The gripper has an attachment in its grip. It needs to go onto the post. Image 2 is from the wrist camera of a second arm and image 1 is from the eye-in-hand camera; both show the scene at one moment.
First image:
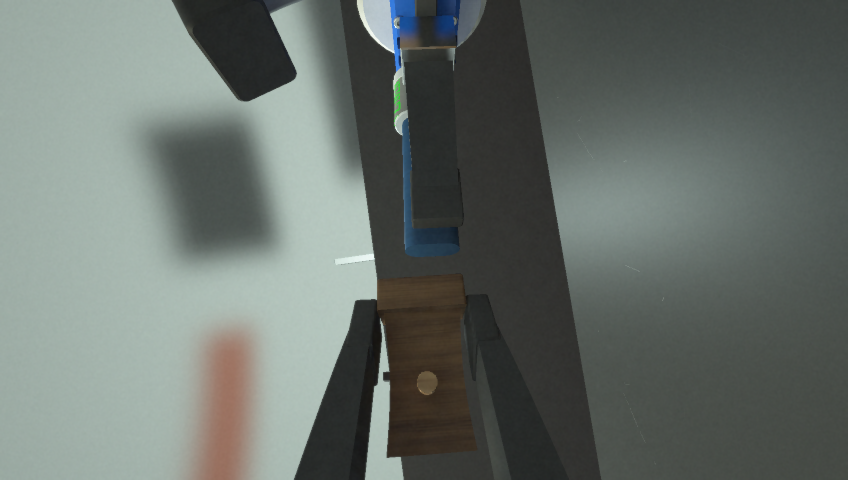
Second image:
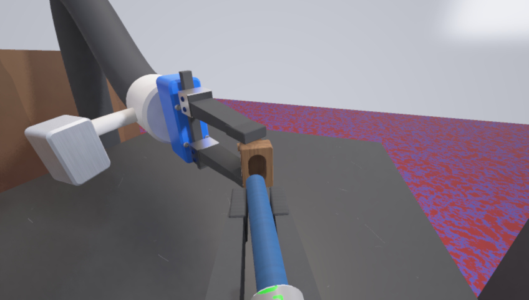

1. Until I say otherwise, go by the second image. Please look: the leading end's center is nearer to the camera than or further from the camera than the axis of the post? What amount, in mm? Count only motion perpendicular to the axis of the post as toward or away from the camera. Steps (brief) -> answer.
The second image: leading end at [257, 169], post at [255, 189]
The first image: leading end at [420, 286], post at [432, 250]
Let g be the gap along the axis, d the offset away from the second image's camera, and s the offset to the right in the second image
s ≈ 3.2 mm
In the second image it looks 10.8 mm out along the axis: 0.63 g - 0.78 d + 0.02 s = 10.8
In the first image it looks 11.7 mm out along the axis: 0.9 g + 0.07 d + 0.42 s = 11.7
Solving: g = 11.8 mm, d = -4.2 mm
Final answer: 4.2 mm nearer
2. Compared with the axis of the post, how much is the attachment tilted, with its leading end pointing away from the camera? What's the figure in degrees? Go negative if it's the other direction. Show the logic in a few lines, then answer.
Leading end at [257, 169]
30 mm back along its center line: [252, 146]
If it were straight, that would be at [252, 145]
The difference has a component of 0.9 px further from the camera
At about 1.27 px/mm, that's 0.9 / 1.27 = 0.7 mm
Its rear end leans asin(0.7 / 30) = 1° that way, so its leading end points nearer to the camera
Final answer: -1
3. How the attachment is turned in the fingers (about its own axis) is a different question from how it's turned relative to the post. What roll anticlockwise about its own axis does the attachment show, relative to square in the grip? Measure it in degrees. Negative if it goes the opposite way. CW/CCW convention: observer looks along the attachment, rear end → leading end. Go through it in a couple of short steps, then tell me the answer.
Across its leading end, its midline runs from [241, 171] to [273, 167]
Square in the fingers, that would run from [241, 171] to [273, 167]
So it's rolled about 0°
Final answer: 0
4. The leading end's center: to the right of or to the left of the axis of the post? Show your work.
Leading end at [257, 169], post at [255, 189]
Gap along the axis ≈ 11.8 mm
Pushed straight on, it lands at [260, 181]
Its miss has a component of 5.9 px to the right
Scale that way ≈ 1.87 px/mm
Offset = 5.9 / 1.87 = 3.2 mm
Final answer: Right
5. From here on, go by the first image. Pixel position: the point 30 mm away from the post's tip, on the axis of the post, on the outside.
[437, 339]
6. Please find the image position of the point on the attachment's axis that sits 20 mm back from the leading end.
[424, 347]
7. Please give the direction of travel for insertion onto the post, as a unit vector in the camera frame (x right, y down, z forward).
[-0.05, -0.89, 0.45]
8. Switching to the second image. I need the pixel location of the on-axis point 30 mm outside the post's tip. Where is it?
[250, 160]
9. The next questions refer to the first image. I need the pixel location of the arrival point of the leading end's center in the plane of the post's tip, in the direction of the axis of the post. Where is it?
[419, 254]
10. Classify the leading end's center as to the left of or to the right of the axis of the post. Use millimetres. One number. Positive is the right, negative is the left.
-4.7
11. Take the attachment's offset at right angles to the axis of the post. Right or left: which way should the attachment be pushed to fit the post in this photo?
It should be pushed to the right.
